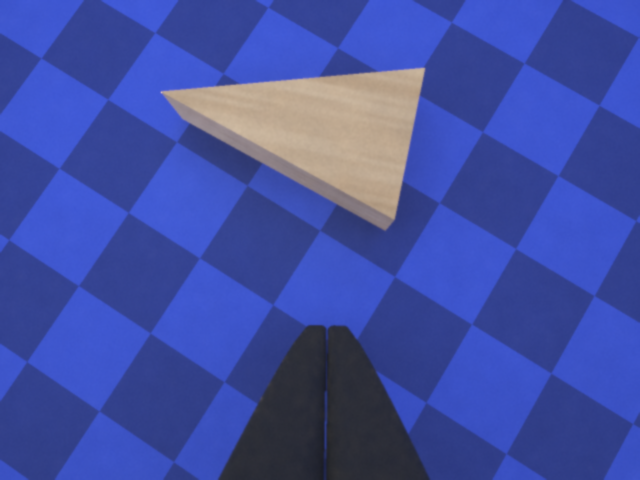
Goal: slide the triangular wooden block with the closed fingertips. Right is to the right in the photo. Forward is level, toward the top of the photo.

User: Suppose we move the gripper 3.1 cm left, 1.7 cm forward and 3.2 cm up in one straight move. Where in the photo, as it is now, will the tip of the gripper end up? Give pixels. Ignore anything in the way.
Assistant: (142, 254)

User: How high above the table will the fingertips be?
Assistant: 3.9 cm

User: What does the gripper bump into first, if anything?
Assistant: Nothing

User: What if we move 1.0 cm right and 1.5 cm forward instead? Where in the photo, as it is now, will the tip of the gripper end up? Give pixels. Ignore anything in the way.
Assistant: (371, 274)

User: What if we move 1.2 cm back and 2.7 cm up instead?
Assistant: (326, 426)
